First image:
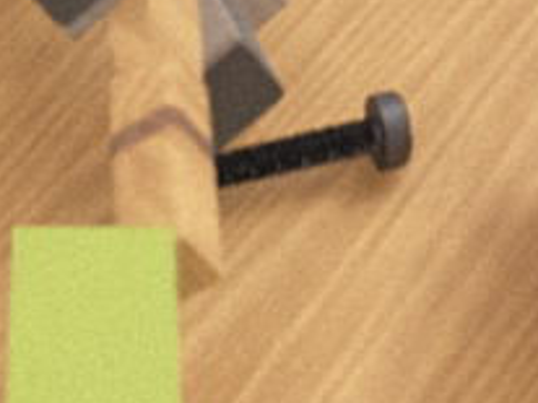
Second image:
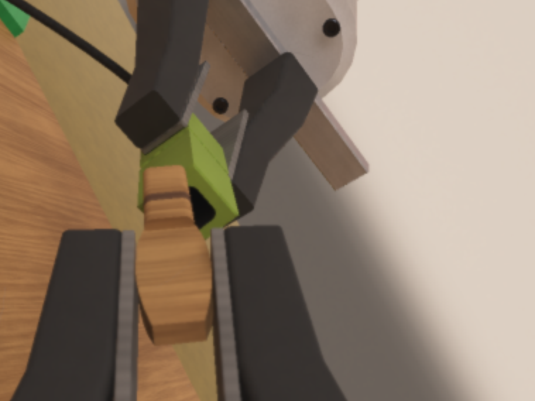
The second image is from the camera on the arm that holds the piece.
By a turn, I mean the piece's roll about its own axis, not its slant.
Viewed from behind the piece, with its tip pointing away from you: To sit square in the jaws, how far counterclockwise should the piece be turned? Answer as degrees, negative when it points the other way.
-4
